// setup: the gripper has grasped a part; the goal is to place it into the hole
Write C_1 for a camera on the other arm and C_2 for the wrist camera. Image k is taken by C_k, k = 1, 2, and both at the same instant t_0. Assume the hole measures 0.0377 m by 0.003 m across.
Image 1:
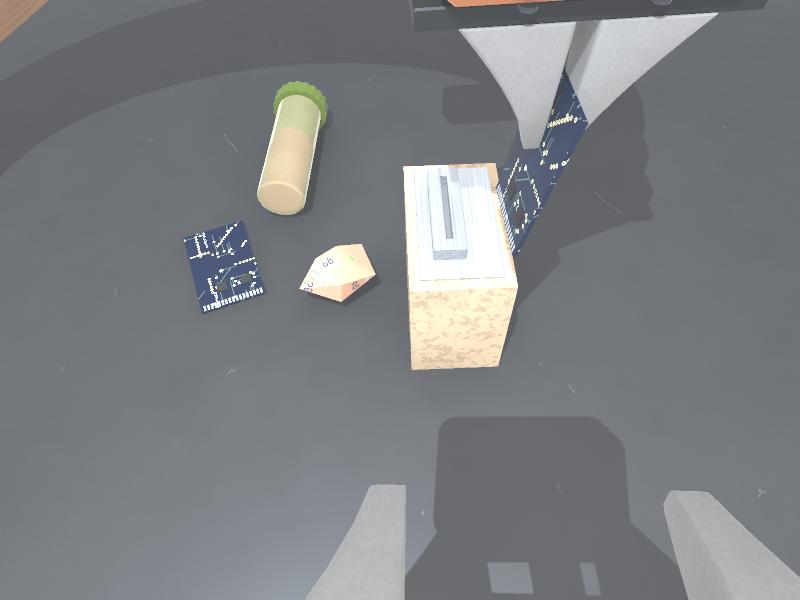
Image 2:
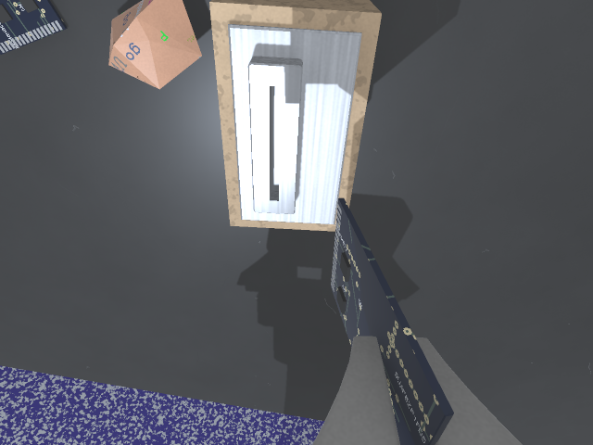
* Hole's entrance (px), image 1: (446, 205)
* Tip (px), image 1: (505, 220)
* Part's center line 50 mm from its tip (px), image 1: (557, 111)
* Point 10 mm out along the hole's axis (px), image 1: (447, 189)
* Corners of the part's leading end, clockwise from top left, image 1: (495, 188), (499, 188), (516, 256), (512, 256)
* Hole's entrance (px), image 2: (274, 149)
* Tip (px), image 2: (336, 245)
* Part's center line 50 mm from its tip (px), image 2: (402, 408)
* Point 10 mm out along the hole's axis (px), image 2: (271, 166)
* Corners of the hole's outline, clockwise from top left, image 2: (269, 86), (280, 86), (278, 201), (269, 200)
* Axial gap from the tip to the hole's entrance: 15 mm
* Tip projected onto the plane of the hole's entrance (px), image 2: (333, 215)
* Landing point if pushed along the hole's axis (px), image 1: (500, 246)
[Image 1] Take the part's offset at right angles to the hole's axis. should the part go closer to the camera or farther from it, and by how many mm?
farther from the camera, 20 mm
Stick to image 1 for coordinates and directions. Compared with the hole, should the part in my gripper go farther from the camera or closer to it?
It should go farther from the camera.
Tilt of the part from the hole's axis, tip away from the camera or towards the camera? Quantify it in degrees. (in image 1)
Towards, 4°
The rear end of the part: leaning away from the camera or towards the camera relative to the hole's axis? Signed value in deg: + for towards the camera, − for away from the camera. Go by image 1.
-4
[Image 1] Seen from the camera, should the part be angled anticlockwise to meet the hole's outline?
No
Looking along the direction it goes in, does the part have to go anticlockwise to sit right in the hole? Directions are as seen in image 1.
No
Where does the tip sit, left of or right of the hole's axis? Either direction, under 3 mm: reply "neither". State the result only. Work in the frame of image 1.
Right
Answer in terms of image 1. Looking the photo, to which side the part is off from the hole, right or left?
Right
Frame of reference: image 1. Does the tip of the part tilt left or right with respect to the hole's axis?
Left
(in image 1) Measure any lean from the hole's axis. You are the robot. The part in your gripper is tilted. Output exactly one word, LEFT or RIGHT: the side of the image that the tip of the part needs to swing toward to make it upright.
RIGHT
